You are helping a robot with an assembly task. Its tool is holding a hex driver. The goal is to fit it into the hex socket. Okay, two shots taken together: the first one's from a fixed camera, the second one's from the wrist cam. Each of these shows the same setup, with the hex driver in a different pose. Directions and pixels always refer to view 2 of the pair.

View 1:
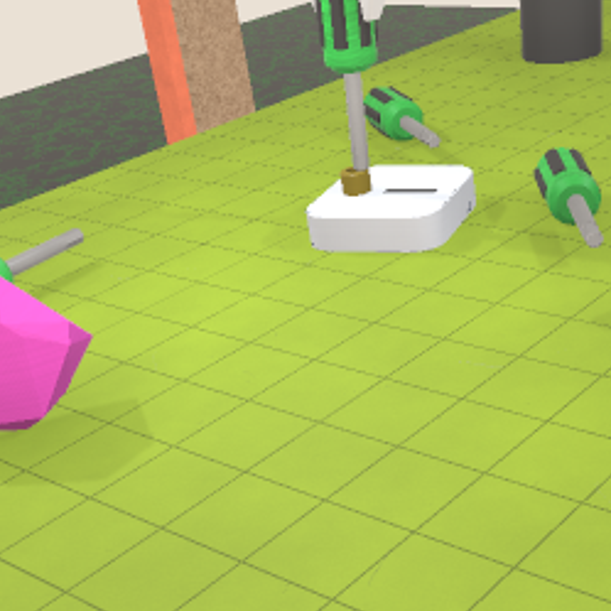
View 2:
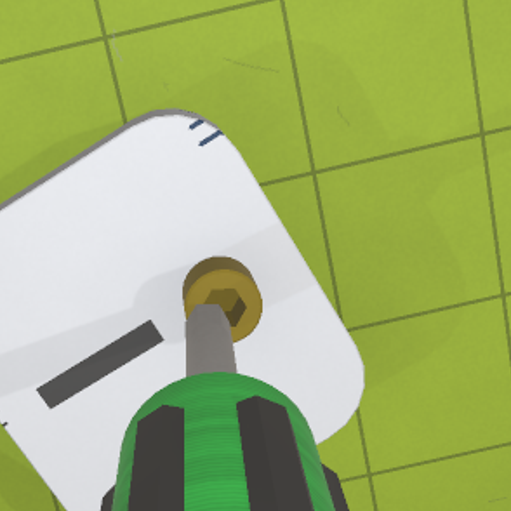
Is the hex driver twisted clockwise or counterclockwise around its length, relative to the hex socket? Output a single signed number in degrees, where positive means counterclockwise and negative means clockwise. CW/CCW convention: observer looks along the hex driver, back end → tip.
-3
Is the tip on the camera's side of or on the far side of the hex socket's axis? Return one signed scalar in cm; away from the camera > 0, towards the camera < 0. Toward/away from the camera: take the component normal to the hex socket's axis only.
0.12
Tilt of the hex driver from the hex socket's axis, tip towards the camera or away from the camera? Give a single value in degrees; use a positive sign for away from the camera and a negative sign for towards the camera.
-1
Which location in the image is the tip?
[207, 321]
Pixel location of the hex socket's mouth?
[223, 308]

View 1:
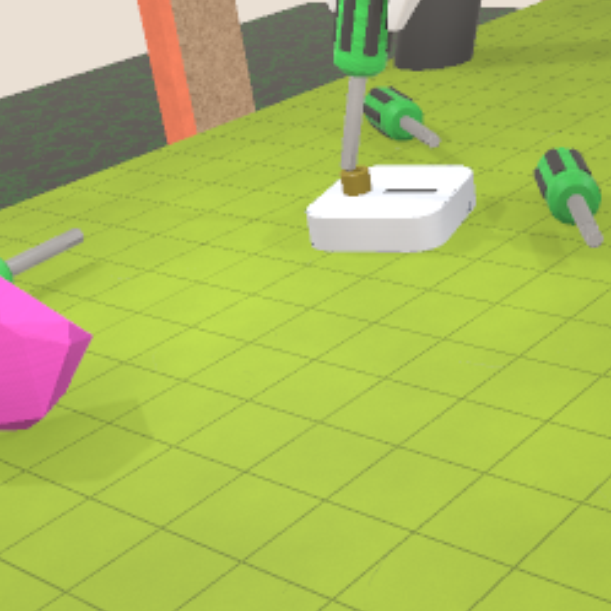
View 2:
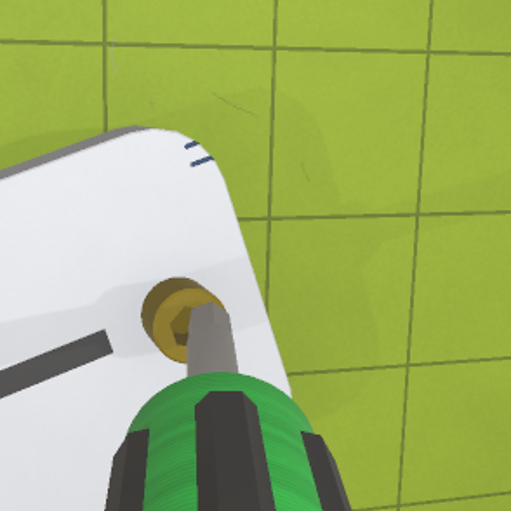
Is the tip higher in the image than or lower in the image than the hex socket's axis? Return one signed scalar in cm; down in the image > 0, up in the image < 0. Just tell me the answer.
-0.10
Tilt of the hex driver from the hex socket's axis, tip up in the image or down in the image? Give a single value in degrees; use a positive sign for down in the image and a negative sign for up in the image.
-5
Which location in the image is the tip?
[208, 321]
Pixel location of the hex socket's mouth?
[191, 327]

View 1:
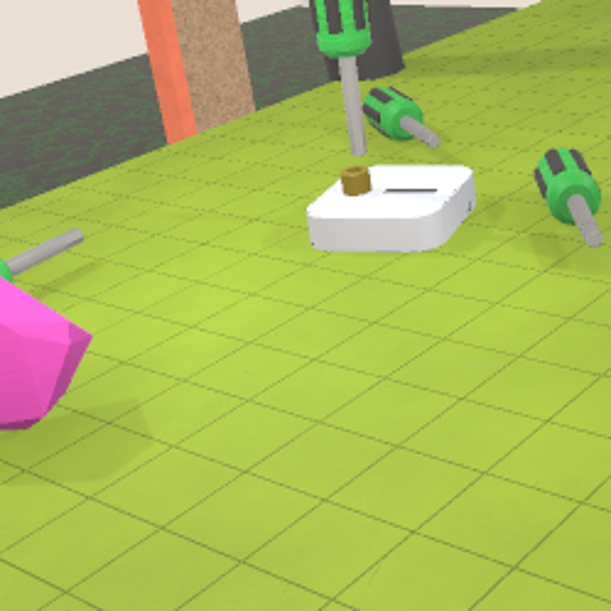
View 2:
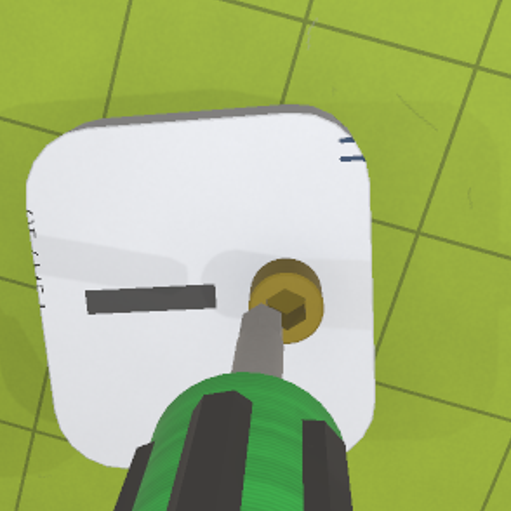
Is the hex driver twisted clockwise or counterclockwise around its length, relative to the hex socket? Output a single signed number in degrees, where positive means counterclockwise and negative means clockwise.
0
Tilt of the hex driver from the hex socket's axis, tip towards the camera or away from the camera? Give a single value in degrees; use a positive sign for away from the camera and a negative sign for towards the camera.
0
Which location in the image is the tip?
[262, 323]
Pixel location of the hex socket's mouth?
[286, 309]
